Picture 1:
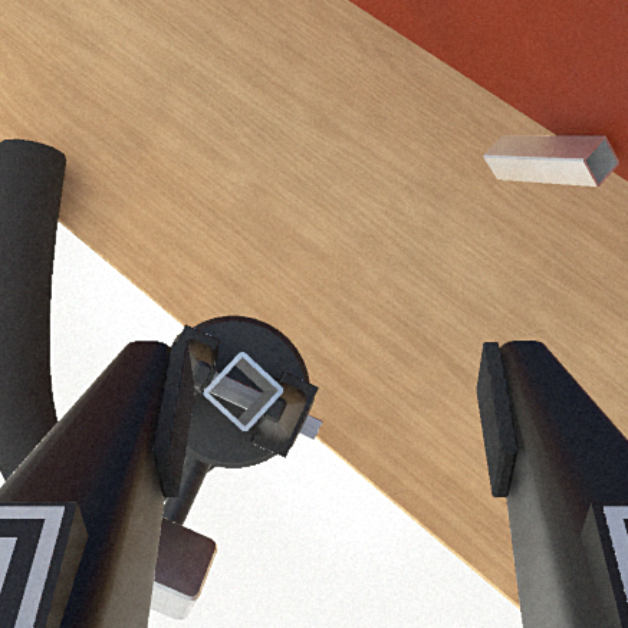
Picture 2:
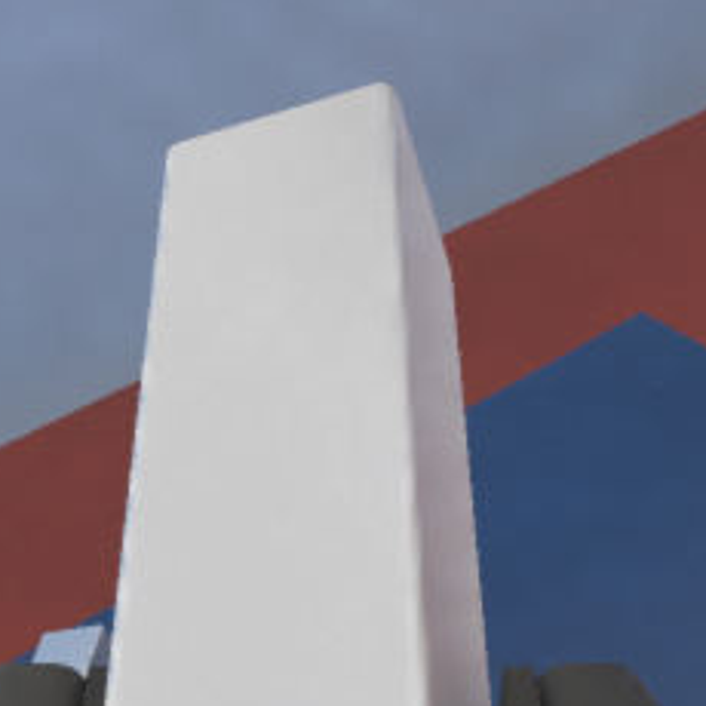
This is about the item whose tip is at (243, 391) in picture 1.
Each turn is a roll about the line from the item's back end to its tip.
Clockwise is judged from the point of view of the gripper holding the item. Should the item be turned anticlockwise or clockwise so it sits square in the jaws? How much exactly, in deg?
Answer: Clockwise, 17.6°
